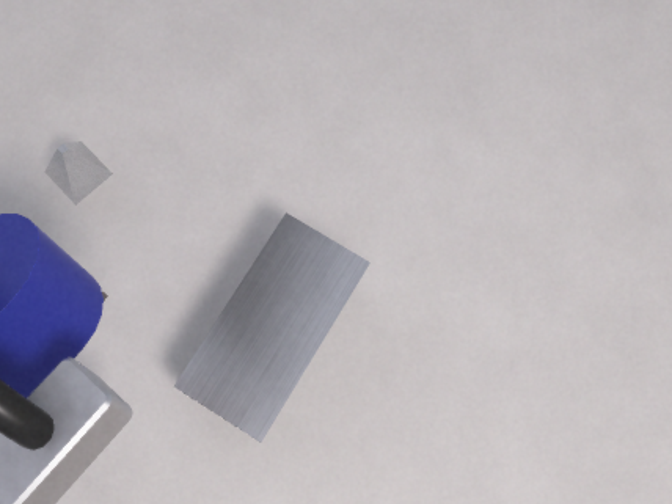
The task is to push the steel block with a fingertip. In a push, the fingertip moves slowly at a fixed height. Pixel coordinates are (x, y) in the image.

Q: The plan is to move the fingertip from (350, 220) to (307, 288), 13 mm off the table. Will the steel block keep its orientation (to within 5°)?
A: Yes.
